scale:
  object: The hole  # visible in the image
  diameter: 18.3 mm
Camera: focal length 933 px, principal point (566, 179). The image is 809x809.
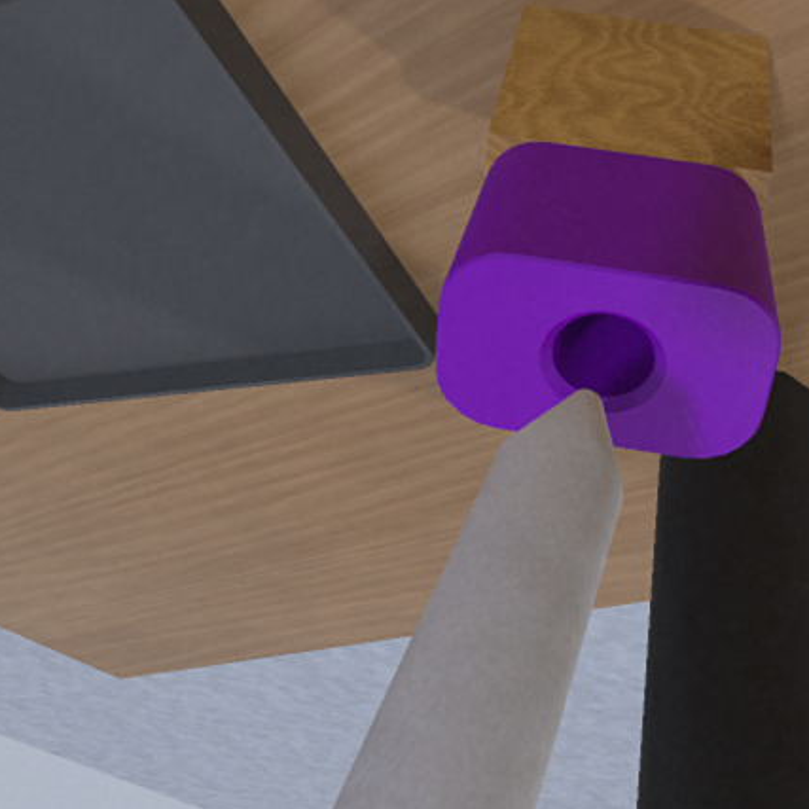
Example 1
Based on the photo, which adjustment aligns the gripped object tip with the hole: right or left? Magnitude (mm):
Right, 1.7 mm
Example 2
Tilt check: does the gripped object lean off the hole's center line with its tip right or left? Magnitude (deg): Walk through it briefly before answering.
Tip at (587, 401)
50 mm back along its center line: (463, 737)
If it were straight, that would be at (543, 748)
The difference has a component of 81.6 px left
At about 10.34 px/mm, that's 81.6 / 10.34 = 7.9 mm
Its tail end leans asin(7.9 / 50) = 9° that way, so its tip points right
Answer: Right, 9 deg
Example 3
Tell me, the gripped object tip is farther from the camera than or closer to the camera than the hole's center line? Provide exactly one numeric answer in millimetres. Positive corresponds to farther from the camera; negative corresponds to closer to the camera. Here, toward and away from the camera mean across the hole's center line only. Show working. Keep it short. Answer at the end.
Tip at (587, 401), hole at (602, 363)
Gap along the axis ≈ 25.9 mm
Pushed straight in, it lands at (600, 298)
Its miss has a component of 64.1 px closer to the camera
Scale that way ≈ 4.75 px/mm
Offset = 64.1 / 4.75 = 13.5 mm
Answer: -13.5
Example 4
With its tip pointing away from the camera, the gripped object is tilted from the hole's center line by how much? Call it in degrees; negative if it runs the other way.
-1
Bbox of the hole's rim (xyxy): [550, 320, 655, 404]
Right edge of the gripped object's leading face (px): (601, 404)
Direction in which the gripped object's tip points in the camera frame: [0.26, -0.45, 0.85]
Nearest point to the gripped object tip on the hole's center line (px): (590, 472)
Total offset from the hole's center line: 13.6 mm
